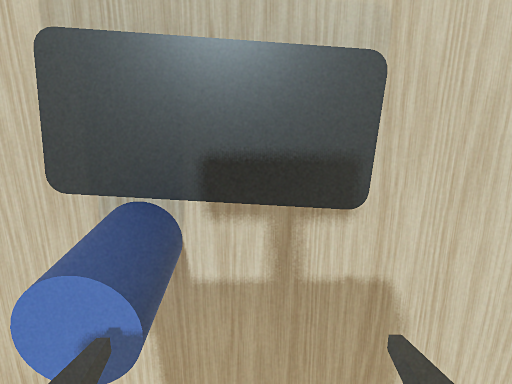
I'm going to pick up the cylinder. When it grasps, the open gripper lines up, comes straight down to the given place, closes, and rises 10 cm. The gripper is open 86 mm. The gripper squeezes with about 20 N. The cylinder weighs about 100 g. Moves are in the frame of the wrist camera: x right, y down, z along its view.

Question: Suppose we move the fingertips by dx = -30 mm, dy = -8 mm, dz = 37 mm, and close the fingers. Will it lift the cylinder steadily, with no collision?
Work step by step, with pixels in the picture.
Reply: Open fingertips: [72, 287] and [283, 285]
Their height above the table: 47 mm
Way in: a finger hits the cylinder at [32, 341].
Answer: No

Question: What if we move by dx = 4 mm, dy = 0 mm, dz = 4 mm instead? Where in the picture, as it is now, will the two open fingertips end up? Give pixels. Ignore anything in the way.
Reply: [127, 338] and [394, 335]

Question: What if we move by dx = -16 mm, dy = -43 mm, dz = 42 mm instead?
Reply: [110, 202] and [314, 201]

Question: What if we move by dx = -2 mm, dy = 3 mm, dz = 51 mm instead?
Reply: [150, 303] and [342, 301]

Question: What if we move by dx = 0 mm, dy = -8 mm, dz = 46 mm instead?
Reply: [152, 281] and [350, 280]
